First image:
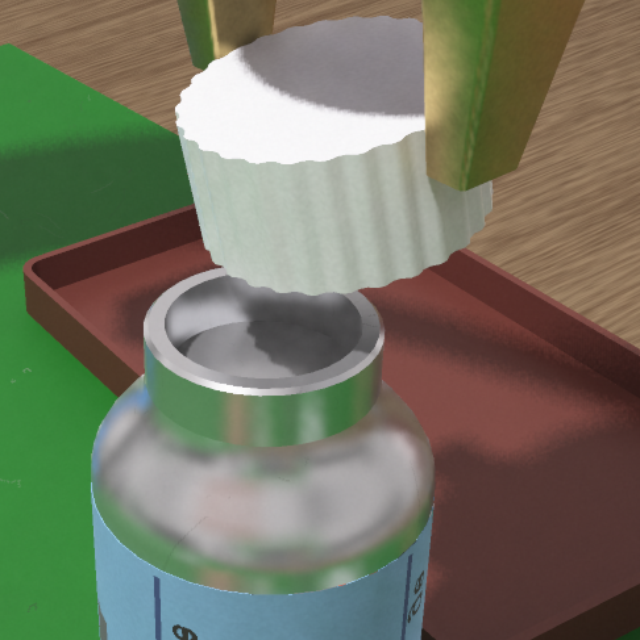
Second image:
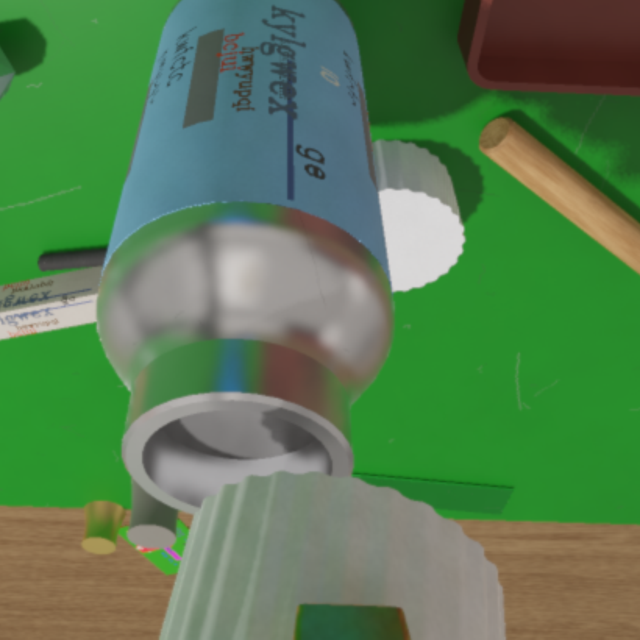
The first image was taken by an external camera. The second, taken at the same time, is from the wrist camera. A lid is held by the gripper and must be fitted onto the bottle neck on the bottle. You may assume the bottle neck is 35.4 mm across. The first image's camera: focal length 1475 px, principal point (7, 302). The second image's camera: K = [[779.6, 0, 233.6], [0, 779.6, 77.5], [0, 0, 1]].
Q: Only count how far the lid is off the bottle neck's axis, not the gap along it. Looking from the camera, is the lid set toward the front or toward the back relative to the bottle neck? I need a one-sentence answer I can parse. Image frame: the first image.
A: It is set toward the back.

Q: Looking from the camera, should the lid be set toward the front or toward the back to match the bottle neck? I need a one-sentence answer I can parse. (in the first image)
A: It should be set toward the front.

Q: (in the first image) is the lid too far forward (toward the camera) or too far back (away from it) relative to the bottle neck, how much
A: too far back, 9.6 mm

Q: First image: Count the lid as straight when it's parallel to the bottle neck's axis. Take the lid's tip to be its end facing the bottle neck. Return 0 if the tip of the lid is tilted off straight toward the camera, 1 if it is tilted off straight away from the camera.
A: 1

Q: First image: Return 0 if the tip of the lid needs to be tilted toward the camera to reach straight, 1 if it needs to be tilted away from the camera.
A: 0

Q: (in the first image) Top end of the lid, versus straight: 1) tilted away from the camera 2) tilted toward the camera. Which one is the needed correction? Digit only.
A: 1

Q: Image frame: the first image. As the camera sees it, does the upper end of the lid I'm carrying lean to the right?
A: No

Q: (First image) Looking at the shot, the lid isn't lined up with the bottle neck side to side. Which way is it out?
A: Right

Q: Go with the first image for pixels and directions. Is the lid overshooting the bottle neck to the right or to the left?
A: right

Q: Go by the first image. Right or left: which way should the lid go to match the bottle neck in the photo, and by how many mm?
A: Left, 11.3 mm
